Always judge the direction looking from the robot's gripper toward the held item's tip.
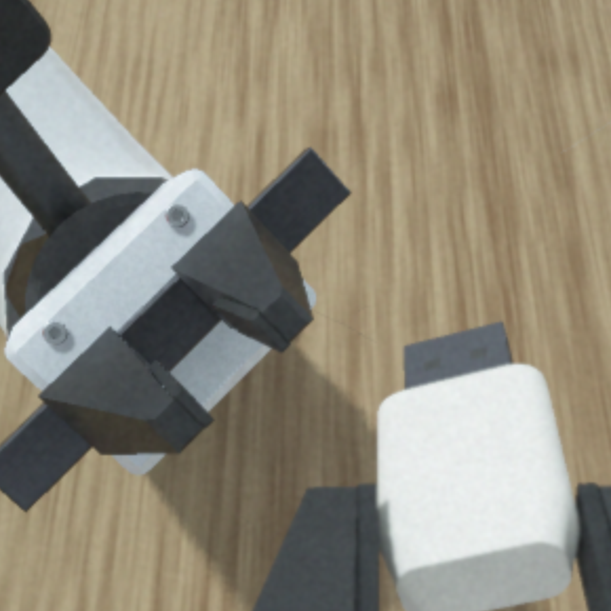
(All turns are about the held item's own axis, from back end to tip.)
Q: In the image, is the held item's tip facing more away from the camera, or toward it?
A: Away
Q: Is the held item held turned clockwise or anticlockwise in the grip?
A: Anticlockwise
